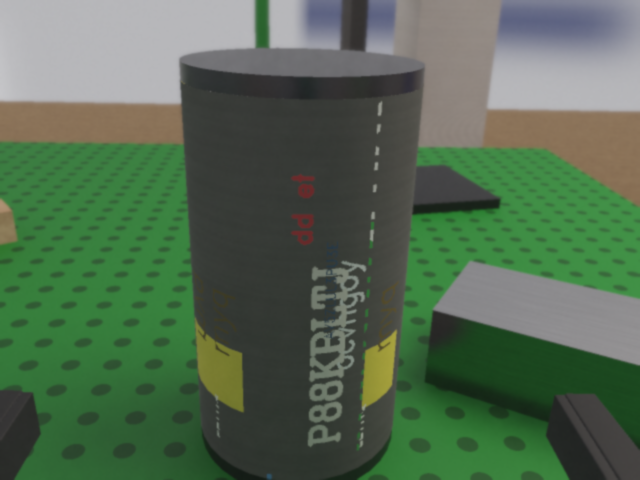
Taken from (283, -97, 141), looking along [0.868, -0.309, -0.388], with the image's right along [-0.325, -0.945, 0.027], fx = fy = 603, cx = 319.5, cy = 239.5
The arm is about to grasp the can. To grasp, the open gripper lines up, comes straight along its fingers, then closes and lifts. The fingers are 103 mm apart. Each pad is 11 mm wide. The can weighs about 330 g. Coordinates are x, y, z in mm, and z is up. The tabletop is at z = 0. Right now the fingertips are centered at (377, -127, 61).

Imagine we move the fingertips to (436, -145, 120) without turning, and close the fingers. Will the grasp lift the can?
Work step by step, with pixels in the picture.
Open fingertips: (97, 68) and (497, 77)
Their height above the table: 120 mm
Way in: clear.
The fingers overlap it by 23 mm from their tips.
Width at the pads: 61 mm
Once gripped, the pads press on it about 20° from head-on.
Weight: about 330 g
Center of mass: (299, 263)
The pads can hold that.
Answer: Yes
